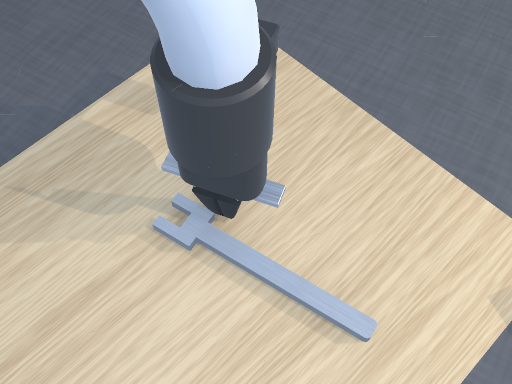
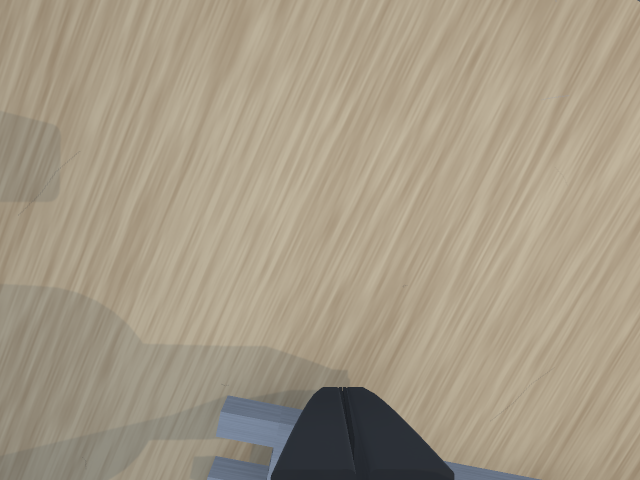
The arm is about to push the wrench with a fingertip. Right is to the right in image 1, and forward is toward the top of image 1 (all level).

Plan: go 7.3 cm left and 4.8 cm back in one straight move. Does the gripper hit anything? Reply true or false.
true
